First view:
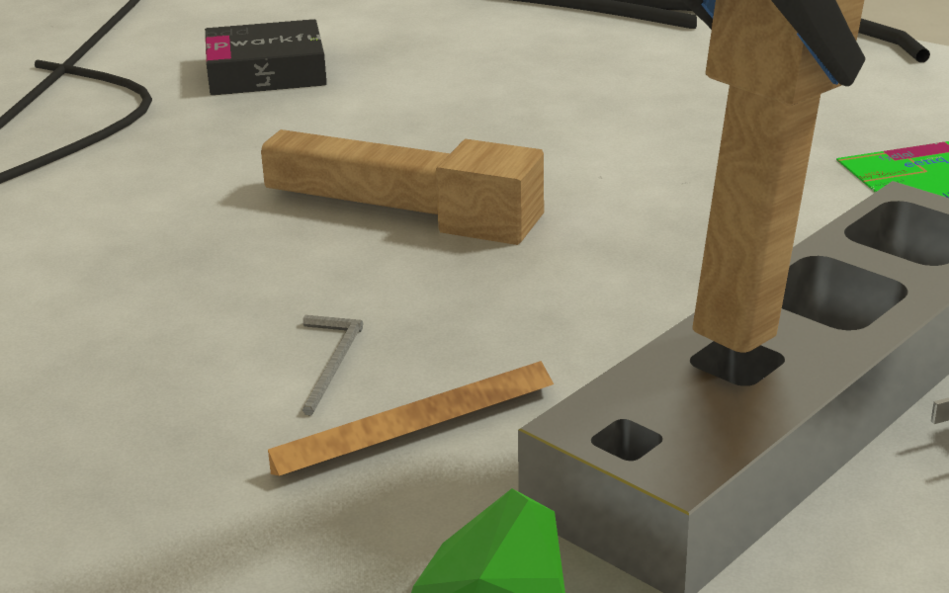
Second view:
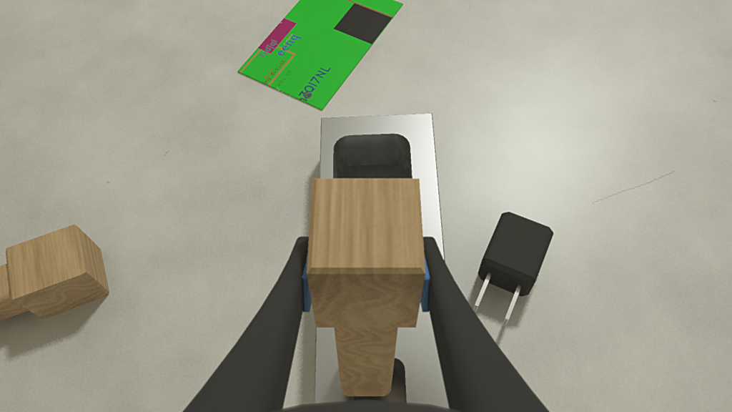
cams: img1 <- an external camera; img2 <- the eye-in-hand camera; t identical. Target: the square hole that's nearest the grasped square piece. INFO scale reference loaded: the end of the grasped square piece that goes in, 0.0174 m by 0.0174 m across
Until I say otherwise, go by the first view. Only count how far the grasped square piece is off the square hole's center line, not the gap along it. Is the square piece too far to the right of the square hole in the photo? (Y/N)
N

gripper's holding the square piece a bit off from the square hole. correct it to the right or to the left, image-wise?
to the right

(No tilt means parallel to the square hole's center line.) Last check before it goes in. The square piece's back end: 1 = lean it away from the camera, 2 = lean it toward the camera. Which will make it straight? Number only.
2

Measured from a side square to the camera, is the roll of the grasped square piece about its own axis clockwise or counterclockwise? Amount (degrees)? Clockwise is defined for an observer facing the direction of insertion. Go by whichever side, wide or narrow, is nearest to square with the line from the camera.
30° clockwise

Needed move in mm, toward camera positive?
5.5 mm

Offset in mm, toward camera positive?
-5.5 mm

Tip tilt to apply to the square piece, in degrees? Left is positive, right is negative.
-5°

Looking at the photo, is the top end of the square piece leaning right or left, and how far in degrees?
Right, 5°

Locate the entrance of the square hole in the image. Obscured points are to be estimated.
(737, 359)

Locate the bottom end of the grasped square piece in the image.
(734, 330)

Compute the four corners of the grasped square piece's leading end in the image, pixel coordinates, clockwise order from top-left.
(687, 328), (726, 307), (781, 332), (743, 354)

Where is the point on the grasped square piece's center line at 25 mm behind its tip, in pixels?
(749, 244)

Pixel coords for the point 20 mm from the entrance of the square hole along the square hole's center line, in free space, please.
(742, 292)

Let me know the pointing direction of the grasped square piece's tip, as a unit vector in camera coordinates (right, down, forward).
[-0.06, 0.88, 0.47]

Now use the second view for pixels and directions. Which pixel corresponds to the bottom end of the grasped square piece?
(366, 371)

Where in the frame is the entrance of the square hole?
(377, 385)

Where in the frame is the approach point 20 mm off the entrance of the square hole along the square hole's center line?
(376, 372)

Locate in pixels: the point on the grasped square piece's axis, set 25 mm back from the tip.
(366, 345)

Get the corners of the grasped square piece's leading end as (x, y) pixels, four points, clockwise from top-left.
(341, 347), (390, 347), (391, 396), (340, 396)

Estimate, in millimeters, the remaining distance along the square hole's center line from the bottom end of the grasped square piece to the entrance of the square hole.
5.4 mm

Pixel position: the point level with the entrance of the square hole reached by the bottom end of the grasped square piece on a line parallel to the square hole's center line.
(366, 374)

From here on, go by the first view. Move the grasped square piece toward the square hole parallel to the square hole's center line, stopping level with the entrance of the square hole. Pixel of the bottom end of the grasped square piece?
(733, 348)
